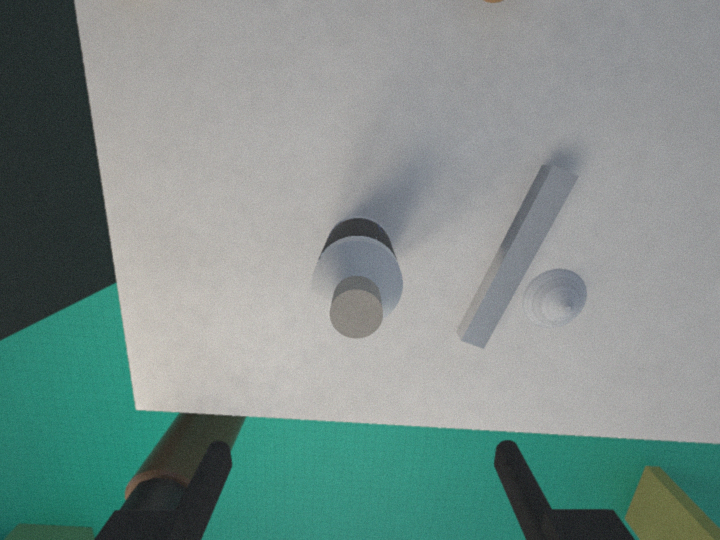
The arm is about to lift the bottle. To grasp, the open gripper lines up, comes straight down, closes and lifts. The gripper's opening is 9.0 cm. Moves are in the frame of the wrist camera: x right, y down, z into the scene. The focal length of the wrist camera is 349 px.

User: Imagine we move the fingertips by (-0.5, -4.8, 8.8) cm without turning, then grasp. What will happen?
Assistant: It's held firmly, and lifts cleanly.

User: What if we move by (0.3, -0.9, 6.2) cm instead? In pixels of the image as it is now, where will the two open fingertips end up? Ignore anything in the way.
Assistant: (280, 373) and (452, 372)

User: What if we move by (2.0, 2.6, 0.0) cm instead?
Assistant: (290, 529) and (552, 528)
